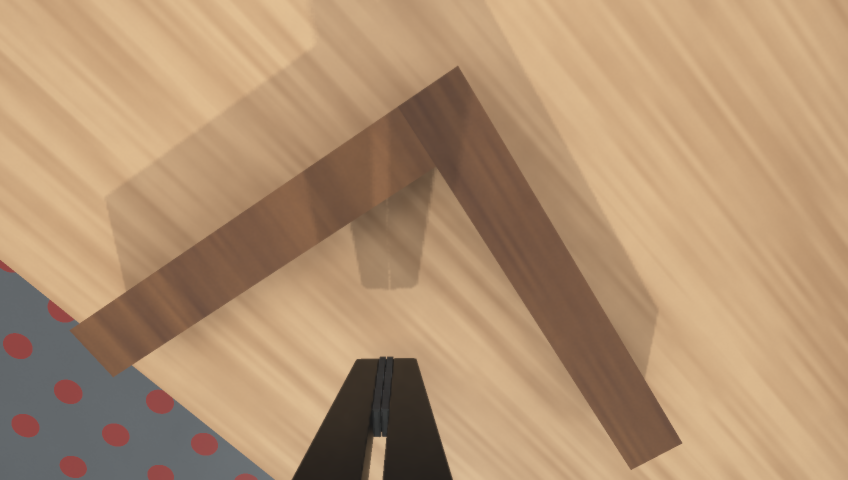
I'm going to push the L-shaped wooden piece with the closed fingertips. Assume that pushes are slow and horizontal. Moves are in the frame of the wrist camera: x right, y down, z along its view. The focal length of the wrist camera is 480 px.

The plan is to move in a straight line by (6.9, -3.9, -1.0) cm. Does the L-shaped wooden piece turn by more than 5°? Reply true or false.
true

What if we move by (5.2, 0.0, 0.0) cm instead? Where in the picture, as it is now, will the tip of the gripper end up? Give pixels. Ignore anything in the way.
(560, 367)
